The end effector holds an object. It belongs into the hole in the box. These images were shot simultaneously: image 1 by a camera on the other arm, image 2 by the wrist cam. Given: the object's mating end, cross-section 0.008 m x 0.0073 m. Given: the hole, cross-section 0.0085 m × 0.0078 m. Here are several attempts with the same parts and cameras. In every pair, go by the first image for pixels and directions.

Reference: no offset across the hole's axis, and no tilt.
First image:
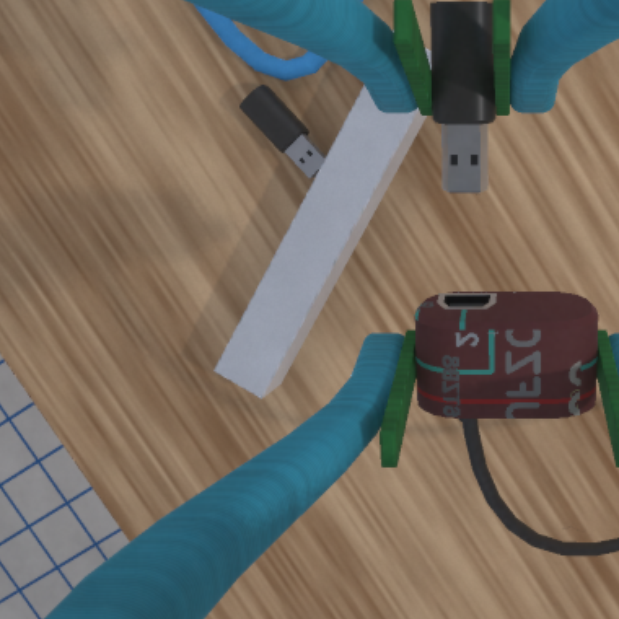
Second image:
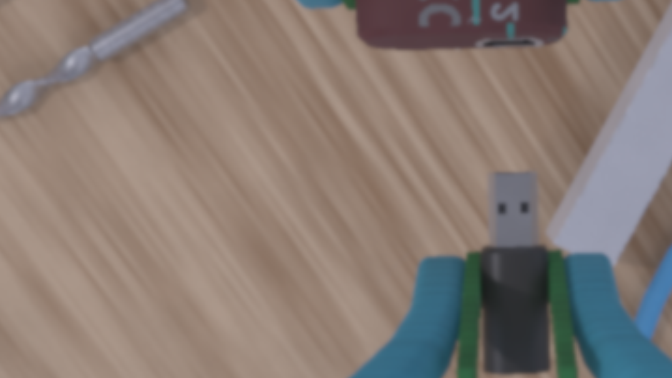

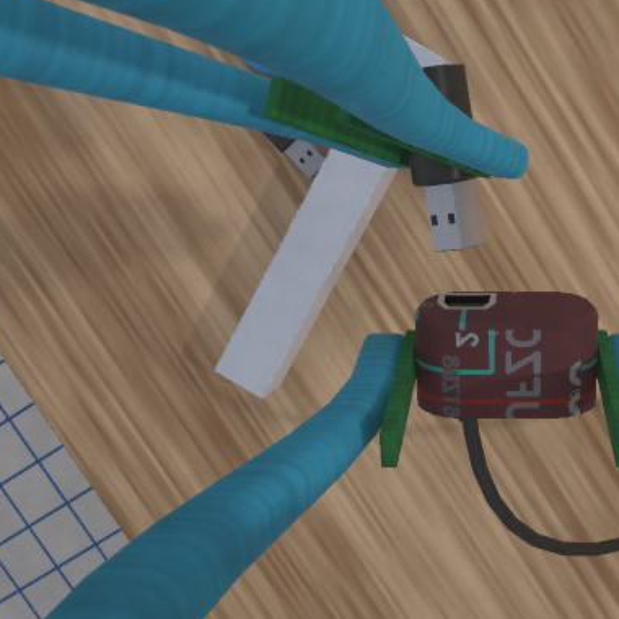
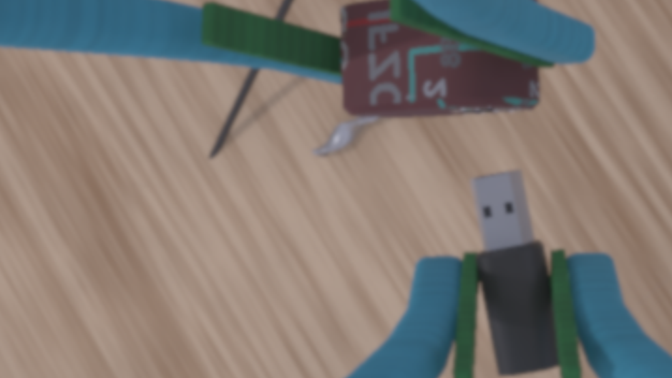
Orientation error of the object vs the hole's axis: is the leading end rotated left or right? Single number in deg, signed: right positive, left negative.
8
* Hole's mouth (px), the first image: (466, 301)

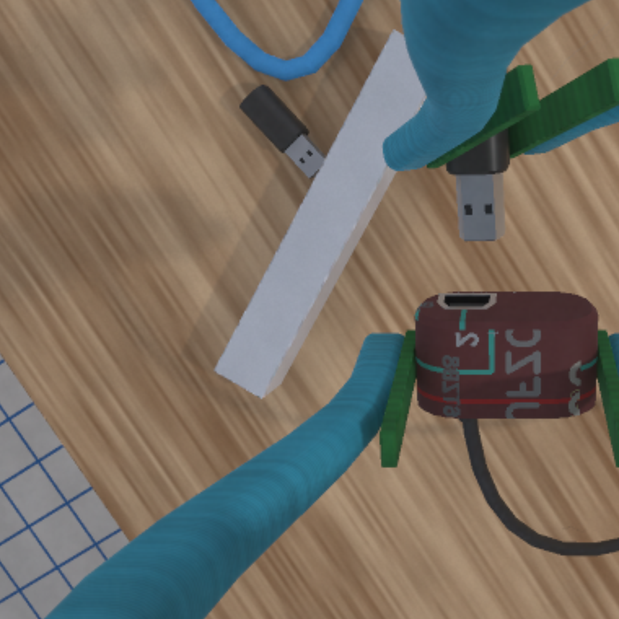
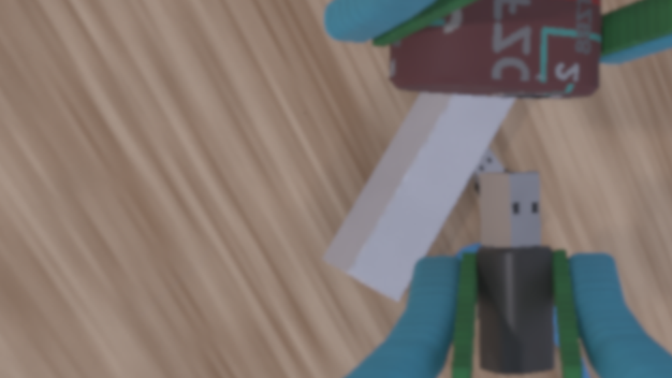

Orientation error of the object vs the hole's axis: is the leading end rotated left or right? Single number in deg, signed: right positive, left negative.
3
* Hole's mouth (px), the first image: (466, 301)

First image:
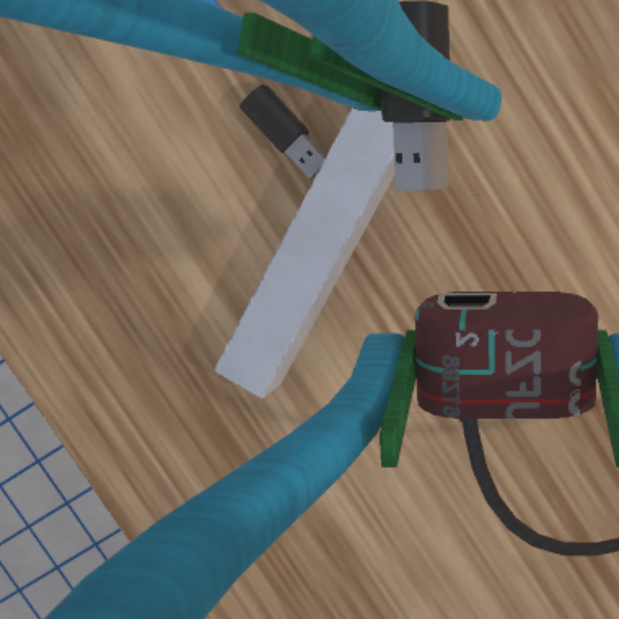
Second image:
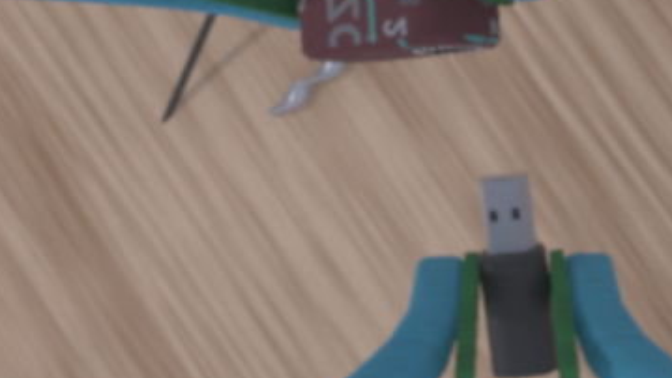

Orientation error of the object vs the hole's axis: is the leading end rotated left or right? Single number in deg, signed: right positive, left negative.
1
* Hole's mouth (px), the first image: (466, 301)

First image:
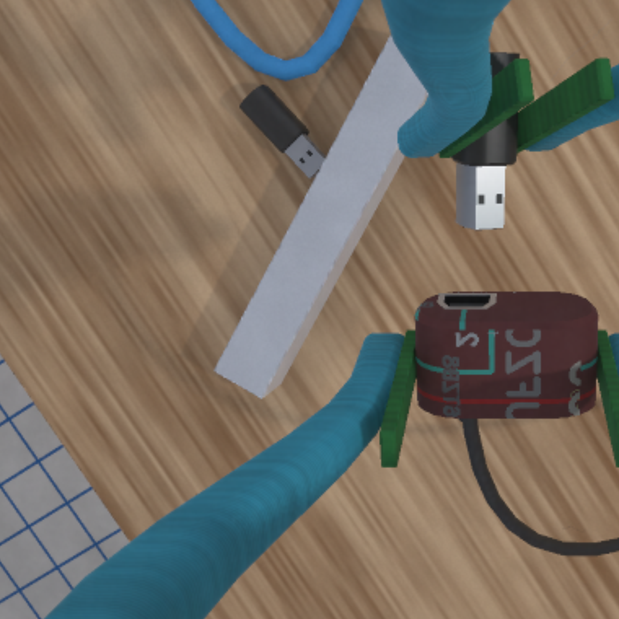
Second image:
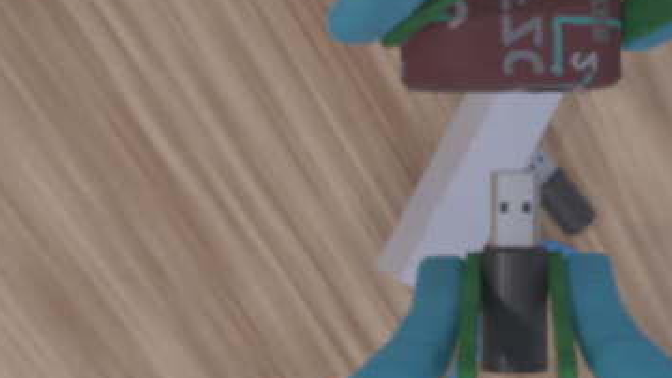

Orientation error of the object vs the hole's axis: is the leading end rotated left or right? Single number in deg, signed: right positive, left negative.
-2
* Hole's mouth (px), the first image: (466, 301)

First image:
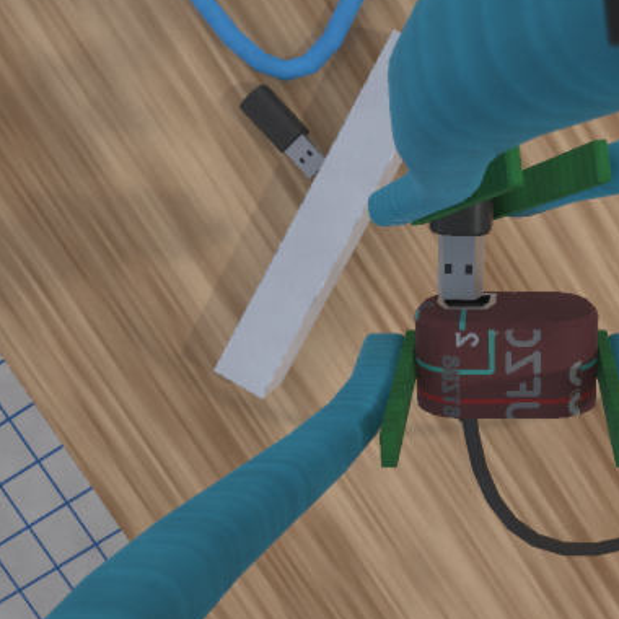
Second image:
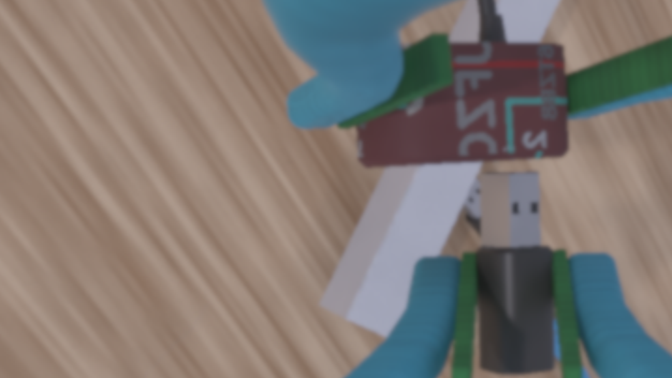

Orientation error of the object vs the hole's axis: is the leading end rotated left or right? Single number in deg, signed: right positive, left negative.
-2
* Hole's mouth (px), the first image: (466, 301)
